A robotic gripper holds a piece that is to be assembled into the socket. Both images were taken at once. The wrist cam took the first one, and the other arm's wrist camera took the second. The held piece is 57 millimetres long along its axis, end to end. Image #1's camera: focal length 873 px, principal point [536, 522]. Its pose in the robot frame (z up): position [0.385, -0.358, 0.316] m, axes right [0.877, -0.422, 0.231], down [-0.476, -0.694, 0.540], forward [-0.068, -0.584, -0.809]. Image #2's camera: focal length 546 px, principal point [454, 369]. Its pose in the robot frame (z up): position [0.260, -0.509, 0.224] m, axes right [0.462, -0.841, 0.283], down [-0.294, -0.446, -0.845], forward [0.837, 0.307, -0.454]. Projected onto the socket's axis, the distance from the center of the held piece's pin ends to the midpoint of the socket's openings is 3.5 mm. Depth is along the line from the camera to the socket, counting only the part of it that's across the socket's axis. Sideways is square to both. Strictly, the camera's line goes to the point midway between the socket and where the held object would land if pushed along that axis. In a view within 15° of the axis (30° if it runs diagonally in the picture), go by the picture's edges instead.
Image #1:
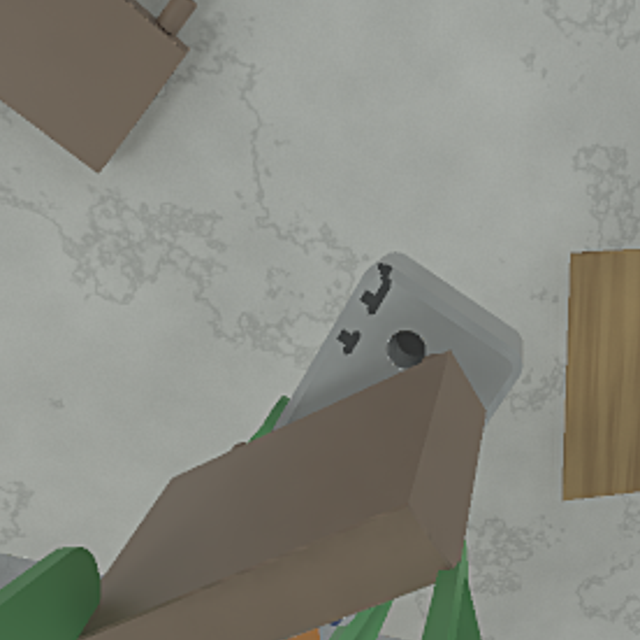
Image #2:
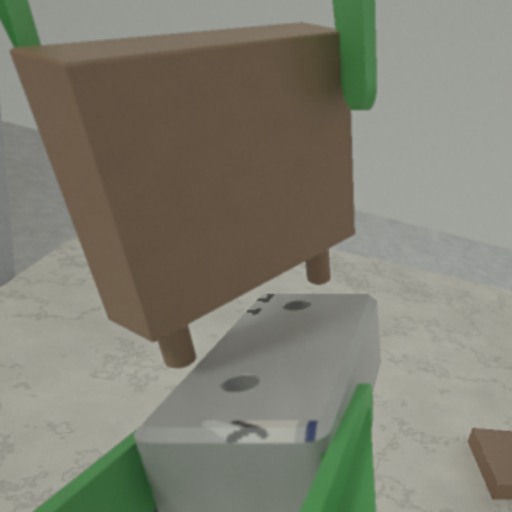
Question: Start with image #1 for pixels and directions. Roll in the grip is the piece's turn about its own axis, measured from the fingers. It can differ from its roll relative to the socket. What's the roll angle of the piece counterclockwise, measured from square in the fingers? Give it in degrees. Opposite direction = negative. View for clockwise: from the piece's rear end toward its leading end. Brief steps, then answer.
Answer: Across its leading end, its midline runs from [329, 400] to [347, 425]
Square in the fingers, that would run from [336, 398] to [341, 427]
So it's rolled about 25° counterclockwise
Answer: +25
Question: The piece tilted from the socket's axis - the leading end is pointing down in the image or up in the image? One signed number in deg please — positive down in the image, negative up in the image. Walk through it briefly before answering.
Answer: Leading end at [338, 413]
50 mm back along its center line: [262, 580]
If it were straight, that would be at [265, 516]
The difference has a component of 68.5 px down in the image
At about 6.56 px/mm, that's 68.5 / 6.56 = 10.4 mm
Its rear end leans asin(10.4 / 50) = 12° that way, so its leading end points up in the image
Answer: -12
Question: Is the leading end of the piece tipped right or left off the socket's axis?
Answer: right
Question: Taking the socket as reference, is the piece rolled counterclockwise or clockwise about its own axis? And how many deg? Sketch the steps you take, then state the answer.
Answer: Across its leading end, its midline runs from [329, 400] to [347, 425]
Matched to the socket, that would run from [324, 404] to [353, 421]
So it's rolled about 29° clockwise
Answer: clockwise, 29°
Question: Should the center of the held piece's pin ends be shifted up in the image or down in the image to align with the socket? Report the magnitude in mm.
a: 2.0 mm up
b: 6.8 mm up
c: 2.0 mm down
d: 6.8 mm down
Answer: d
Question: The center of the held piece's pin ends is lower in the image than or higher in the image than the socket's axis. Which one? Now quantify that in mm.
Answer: higher, 6.8 mm
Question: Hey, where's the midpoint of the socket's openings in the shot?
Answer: [349, 441]
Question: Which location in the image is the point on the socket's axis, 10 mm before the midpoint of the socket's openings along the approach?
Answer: [339, 458]
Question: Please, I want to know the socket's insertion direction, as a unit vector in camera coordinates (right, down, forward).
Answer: [-0.01, -0.40, 0.92]
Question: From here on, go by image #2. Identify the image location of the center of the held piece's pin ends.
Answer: [258, 315]
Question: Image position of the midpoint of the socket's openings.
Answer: [272, 338]
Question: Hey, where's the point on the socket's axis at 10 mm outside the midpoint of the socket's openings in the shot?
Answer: [266, 297]
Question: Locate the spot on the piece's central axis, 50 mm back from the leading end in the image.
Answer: [219, 83]
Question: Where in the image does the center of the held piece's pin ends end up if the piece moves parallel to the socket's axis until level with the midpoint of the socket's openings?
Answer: [260, 329]
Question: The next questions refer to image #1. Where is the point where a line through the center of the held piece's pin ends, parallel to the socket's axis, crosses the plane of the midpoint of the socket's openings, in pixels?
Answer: [342, 407]
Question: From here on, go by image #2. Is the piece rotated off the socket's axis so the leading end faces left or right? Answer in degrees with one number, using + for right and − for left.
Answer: -1
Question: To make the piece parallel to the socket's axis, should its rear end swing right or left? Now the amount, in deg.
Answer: left, 1°
